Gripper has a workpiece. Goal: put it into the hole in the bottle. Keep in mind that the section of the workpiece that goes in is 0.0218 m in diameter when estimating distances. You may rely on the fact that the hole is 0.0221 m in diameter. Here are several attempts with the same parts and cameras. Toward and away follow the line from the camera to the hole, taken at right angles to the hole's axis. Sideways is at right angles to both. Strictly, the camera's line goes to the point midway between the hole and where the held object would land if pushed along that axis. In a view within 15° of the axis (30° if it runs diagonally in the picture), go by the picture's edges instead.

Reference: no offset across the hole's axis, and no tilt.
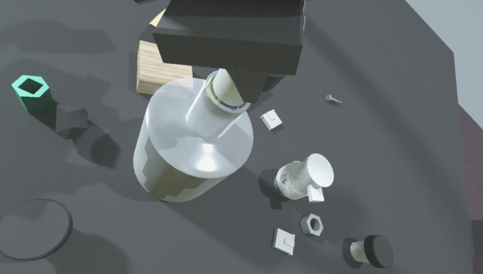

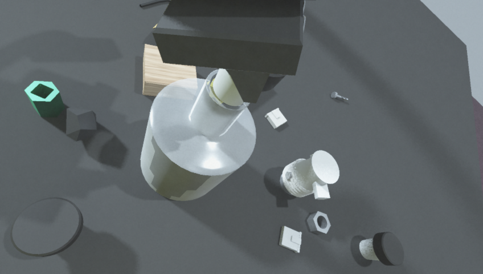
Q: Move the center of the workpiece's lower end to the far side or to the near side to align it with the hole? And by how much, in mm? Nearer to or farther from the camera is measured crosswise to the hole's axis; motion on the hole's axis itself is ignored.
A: Far side, 2.5 mm
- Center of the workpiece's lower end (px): (230, 90)
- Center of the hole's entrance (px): (229, 88)
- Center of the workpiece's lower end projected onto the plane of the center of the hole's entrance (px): (228, 92)

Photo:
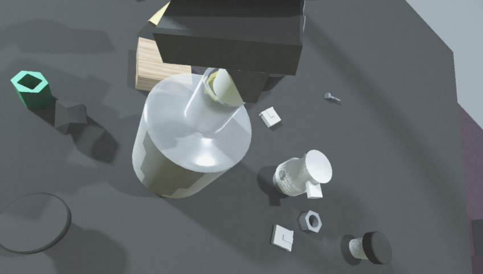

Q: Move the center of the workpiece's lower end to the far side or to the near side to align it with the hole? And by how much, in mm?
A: Far side, 2.2 mm

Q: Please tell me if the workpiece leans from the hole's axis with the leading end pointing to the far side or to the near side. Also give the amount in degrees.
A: 0°
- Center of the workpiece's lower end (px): (230, 90)
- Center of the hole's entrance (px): (227, 84)
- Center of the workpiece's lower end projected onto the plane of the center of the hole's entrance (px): (230, 90)

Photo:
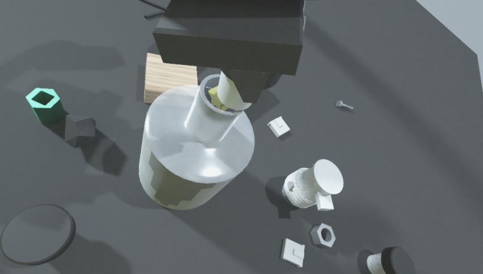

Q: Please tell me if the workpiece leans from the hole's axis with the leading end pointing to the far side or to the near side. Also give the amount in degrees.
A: Near side, 1°
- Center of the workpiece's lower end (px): (235, 95)
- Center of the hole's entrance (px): (224, 93)
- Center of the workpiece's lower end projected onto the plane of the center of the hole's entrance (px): (233, 97)

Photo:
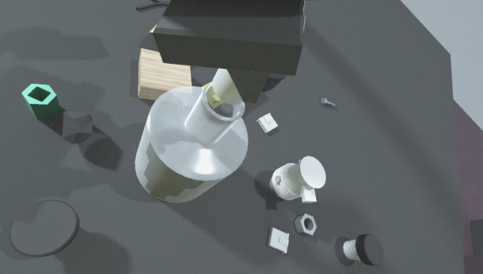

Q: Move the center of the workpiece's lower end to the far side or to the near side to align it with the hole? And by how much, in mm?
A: Far side, 2.3 mm

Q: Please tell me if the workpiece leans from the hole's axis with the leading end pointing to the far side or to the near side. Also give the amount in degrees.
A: Far side, 1°
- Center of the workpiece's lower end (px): (229, 88)
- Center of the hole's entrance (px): (224, 100)
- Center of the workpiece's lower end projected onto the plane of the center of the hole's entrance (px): (220, 100)
